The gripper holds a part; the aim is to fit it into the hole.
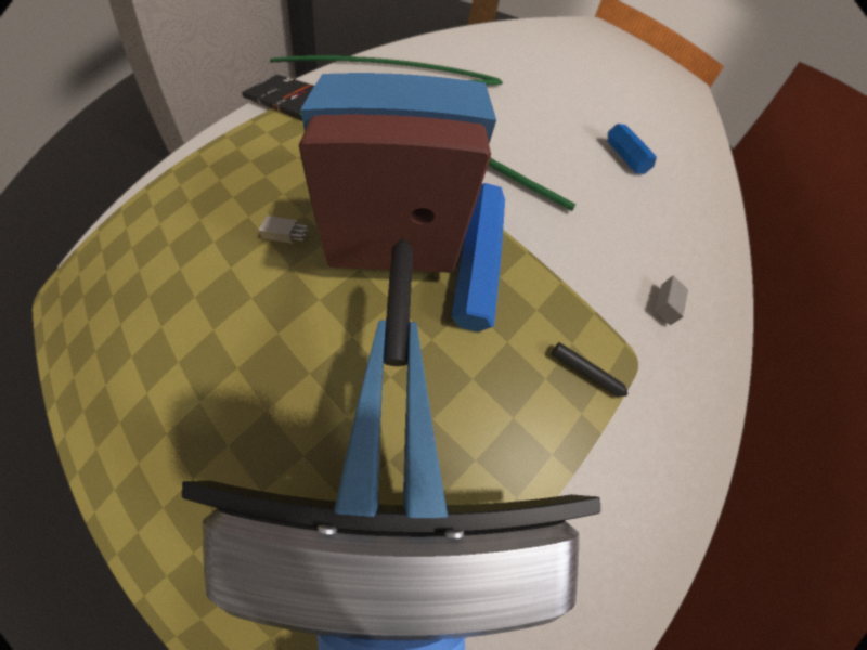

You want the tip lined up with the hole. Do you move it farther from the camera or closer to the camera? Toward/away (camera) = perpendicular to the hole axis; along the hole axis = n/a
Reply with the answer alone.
Closer
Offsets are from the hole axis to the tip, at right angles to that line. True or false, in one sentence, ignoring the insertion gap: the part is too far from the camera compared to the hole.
True, it is too far from the camera.
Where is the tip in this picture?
x=403, y=240
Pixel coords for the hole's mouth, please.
x=422, y=216
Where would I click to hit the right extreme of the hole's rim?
x=434, y=216
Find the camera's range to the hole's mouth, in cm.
13.5 cm
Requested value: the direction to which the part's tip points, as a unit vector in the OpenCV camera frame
[0.01, -0.91, 0.40]
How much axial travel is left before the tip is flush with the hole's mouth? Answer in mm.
8 mm
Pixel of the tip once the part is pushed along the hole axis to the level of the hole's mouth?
x=403, y=225
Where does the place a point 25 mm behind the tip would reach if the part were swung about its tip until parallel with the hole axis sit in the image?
x=400, y=294
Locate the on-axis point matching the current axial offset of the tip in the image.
x=422, y=230
